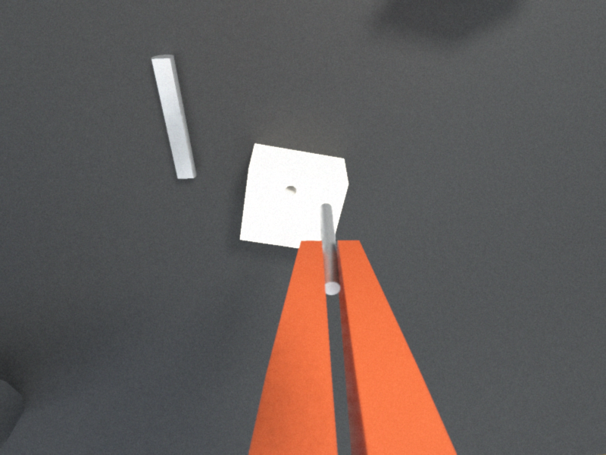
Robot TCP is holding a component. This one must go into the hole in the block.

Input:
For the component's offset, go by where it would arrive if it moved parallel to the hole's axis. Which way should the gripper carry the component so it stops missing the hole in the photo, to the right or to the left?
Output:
It should carry it to the left.
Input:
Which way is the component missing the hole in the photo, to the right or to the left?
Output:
It's missing it to the right.
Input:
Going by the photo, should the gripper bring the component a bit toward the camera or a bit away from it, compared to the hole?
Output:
A bit away from the camera, 11 mm.
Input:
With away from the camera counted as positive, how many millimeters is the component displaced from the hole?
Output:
-11 mm
